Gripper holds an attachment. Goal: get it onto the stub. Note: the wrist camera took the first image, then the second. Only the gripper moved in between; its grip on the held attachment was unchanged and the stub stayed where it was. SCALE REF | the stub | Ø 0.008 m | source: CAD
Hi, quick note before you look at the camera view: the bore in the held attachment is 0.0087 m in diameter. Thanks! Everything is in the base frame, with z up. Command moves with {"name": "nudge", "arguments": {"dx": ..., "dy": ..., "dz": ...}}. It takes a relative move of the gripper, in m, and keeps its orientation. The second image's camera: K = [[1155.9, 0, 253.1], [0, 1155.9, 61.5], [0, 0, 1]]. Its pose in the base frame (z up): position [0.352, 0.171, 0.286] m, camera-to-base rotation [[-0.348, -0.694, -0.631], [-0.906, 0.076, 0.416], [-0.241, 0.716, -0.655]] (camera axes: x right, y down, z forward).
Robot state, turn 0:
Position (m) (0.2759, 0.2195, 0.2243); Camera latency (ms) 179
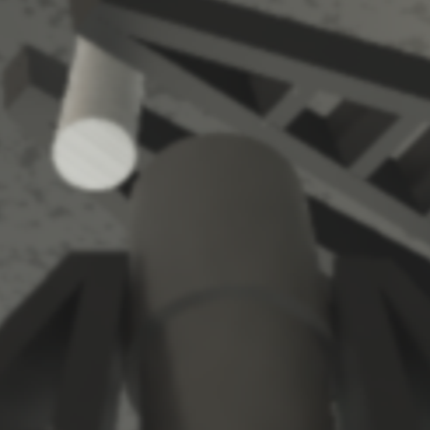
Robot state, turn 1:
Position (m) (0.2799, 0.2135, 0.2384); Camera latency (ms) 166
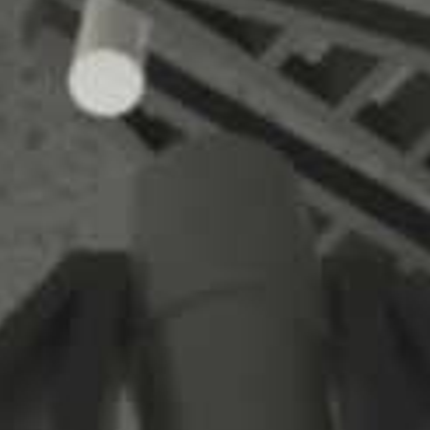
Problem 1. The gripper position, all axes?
(0.2799, 0.2135, 0.2384)
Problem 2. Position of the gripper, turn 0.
(0.2759, 0.2195, 0.2243)
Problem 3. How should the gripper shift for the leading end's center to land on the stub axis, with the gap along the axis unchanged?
{"name": "nudge", "arguments": {"dx": 0.0057, "dy": 0.0105, "dz": 0.0029}}
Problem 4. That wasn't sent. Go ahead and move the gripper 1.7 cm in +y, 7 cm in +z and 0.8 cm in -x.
{"name": "nudge", "arguments": {"dx": -0.0080, "dy": 0.0170, "dz": 0.0700}}
